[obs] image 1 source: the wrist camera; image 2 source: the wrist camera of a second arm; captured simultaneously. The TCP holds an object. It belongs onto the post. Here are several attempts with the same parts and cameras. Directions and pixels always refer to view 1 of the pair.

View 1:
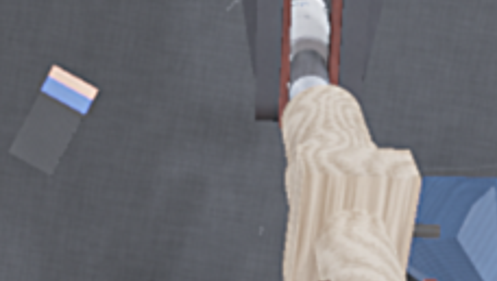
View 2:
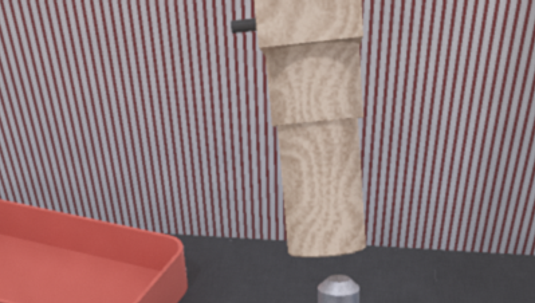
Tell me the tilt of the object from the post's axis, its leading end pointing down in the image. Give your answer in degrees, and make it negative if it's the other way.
-10

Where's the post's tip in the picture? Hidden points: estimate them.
[310, 99]

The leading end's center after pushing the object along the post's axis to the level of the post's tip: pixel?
[321, 117]

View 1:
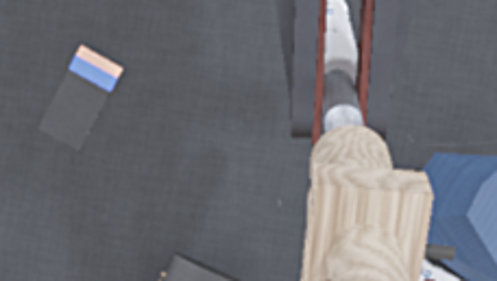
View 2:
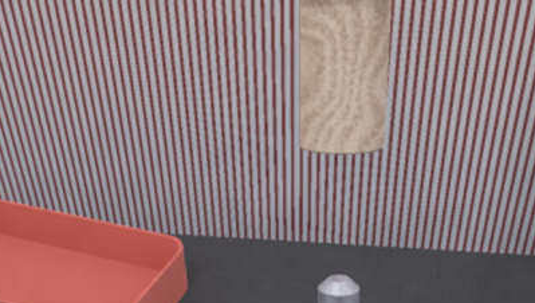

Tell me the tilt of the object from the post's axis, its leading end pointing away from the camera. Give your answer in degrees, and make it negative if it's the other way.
0

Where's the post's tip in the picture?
[343, 126]

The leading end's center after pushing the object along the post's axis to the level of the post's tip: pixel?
[343, 126]

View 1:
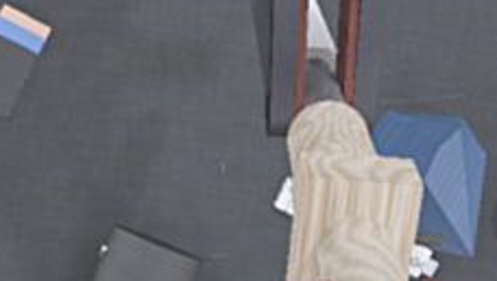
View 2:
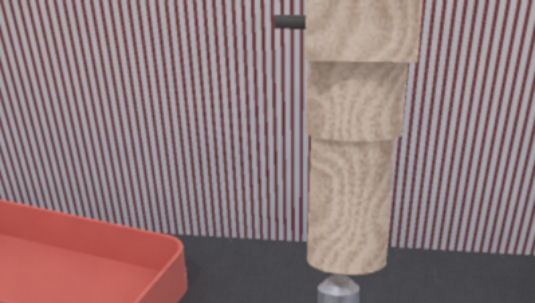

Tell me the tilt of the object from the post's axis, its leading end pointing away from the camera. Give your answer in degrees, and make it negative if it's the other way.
1

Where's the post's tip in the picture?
[333, 130]

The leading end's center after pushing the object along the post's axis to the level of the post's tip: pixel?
[325, 133]
